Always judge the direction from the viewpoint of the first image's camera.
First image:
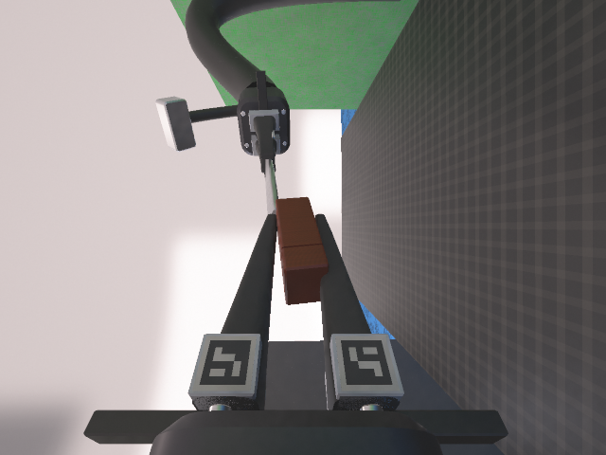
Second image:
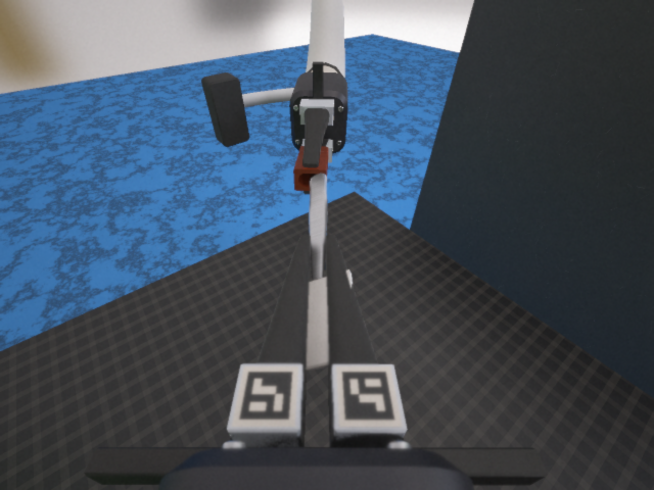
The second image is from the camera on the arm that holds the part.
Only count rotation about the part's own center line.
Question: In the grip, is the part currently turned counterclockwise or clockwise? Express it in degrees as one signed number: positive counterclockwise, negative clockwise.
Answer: -24
